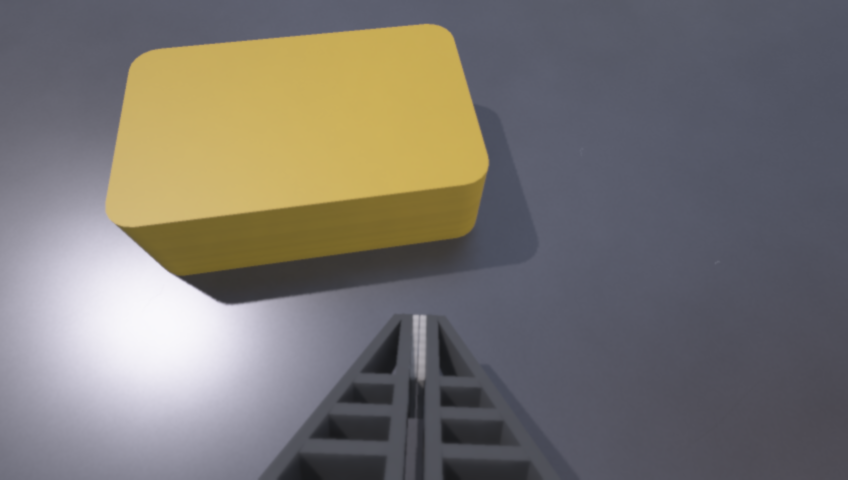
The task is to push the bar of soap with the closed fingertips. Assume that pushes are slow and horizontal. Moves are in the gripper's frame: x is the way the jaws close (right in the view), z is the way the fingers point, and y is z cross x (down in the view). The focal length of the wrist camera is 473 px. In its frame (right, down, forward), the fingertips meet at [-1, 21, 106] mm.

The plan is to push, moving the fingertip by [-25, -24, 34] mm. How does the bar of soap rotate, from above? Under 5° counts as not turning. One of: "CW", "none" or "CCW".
none

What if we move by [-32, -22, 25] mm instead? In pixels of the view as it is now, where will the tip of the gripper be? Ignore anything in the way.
[297, 195]

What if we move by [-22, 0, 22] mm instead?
[336, 278]
